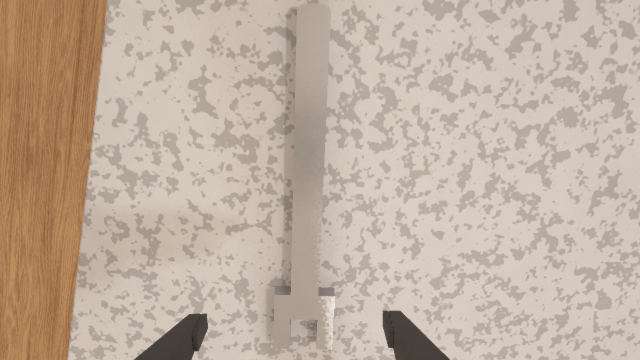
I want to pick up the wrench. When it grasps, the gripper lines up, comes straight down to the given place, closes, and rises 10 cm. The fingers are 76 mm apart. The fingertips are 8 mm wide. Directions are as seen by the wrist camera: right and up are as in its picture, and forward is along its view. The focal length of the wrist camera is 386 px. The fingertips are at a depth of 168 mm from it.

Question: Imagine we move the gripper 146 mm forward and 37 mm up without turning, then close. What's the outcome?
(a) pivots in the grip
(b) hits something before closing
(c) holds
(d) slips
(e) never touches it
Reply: c

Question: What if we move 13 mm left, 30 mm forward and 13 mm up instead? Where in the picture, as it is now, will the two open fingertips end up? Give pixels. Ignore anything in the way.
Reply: (199, 272) and (347, 270)

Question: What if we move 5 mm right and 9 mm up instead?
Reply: (218, 300) and (392, 297)

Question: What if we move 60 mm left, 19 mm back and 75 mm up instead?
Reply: (38, 143) and (236, 141)

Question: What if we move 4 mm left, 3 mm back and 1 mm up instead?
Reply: (196, 321) and (374, 318)
